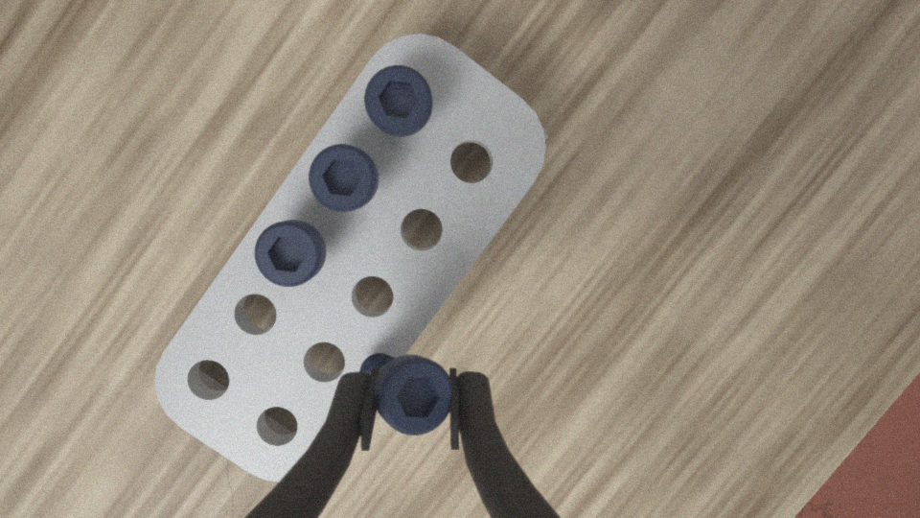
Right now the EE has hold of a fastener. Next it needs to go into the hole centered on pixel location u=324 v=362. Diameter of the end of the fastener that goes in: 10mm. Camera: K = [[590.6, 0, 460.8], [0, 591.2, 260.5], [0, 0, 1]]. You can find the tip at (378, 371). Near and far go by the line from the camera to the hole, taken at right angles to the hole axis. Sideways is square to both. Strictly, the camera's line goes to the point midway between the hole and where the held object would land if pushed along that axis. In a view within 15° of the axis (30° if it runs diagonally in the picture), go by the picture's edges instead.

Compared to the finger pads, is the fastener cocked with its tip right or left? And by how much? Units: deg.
left, 17.5 degrees

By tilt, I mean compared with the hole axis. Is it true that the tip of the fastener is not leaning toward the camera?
Yes

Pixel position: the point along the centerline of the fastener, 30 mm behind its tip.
(406, 389)

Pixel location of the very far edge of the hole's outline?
(315, 380)

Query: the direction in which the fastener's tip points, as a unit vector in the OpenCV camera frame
[-0.34, 0.04, 0.94]

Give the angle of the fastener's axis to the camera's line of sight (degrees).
14.0 degrees

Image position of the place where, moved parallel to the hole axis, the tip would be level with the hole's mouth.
(379, 367)

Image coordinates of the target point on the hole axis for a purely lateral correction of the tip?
(321, 365)

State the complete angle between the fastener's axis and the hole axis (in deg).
19.9 degrees
